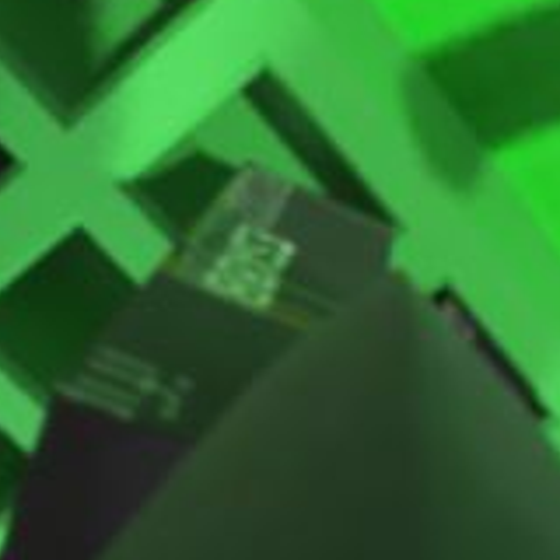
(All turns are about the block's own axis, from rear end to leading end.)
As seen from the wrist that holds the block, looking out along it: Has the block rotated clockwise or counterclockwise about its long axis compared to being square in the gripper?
Counterclockwise
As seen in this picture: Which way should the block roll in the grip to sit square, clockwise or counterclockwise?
Clockwise
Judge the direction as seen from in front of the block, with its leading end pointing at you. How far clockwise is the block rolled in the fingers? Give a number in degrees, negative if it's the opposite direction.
+27
